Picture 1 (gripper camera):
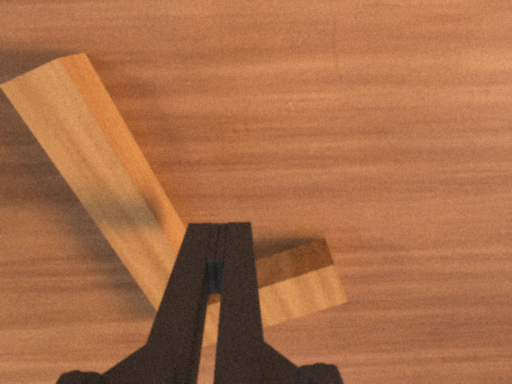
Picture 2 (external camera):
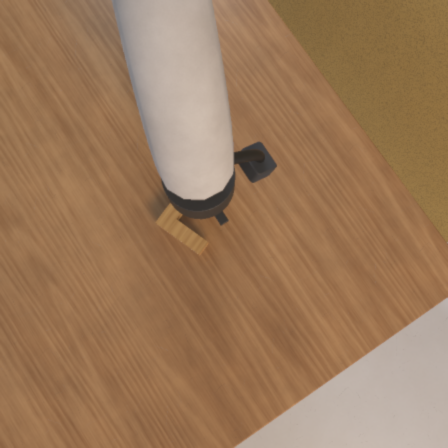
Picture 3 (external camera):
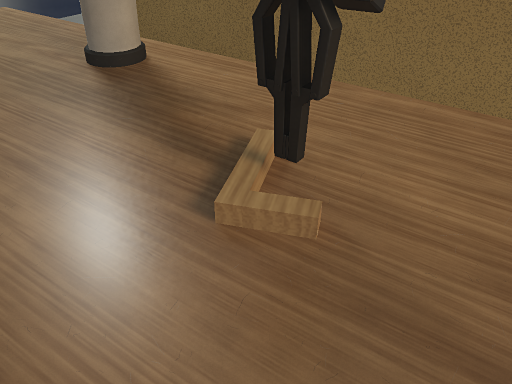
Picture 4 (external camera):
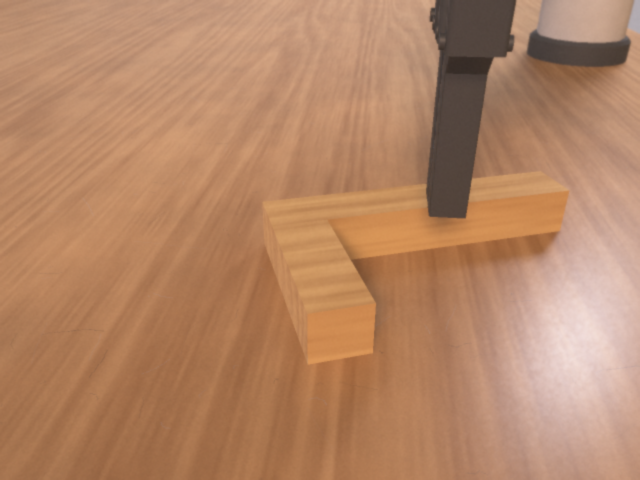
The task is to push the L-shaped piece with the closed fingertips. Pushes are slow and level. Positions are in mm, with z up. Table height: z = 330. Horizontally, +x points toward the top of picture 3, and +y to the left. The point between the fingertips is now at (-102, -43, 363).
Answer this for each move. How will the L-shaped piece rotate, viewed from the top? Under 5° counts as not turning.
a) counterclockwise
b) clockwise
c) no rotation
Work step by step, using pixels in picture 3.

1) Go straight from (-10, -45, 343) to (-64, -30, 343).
Center of mass: (259, 183)
Path: (284, 128) to (271, 155)
The line of the push goes through the center of mass.
That leaves almost no lever to turn it.
Answer: c
